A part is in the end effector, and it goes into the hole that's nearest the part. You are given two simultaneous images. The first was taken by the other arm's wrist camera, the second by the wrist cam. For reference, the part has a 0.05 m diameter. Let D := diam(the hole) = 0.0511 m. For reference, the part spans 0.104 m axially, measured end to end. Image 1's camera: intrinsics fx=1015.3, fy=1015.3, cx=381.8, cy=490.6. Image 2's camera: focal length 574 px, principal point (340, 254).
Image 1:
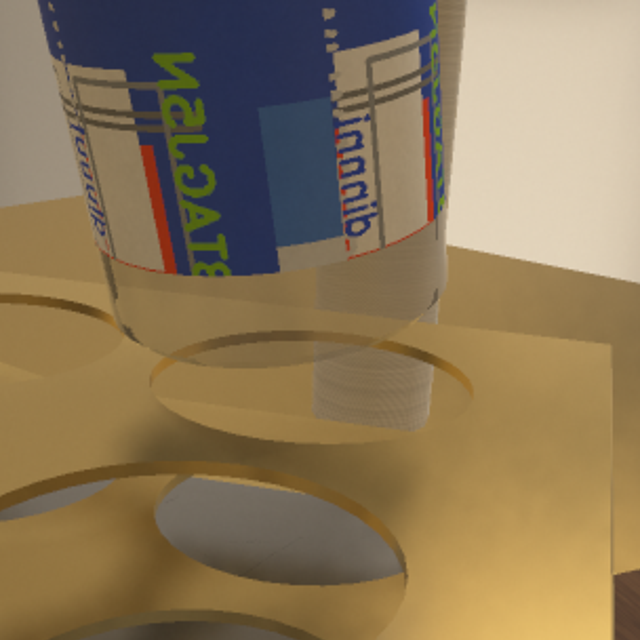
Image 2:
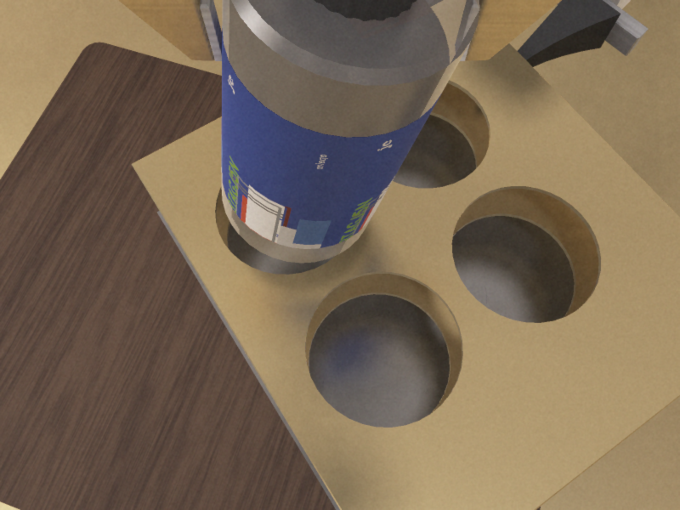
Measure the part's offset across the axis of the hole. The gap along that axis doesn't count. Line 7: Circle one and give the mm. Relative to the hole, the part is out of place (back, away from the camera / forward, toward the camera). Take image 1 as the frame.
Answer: Forward, toward the camera, 1.6 mm
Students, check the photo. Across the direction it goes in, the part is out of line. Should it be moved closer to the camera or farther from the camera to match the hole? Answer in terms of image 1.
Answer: Farther
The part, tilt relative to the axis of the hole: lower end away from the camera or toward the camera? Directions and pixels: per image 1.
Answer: Away
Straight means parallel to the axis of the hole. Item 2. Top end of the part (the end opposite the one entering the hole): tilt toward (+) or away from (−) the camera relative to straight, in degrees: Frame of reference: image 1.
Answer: 7°
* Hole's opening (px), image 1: (313, 379)
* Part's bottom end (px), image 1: (282, 298)
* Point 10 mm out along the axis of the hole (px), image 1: (315, 318)
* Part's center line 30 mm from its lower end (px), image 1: (254, 91)
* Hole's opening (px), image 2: (287, 207)
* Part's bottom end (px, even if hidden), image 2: (298, 194)
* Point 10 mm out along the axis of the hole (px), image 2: (284, 193)
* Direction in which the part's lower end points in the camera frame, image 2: [-0.19, 0.37, 0.91]
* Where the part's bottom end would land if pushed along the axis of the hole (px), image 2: (300, 212)
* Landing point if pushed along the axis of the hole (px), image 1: (281, 381)
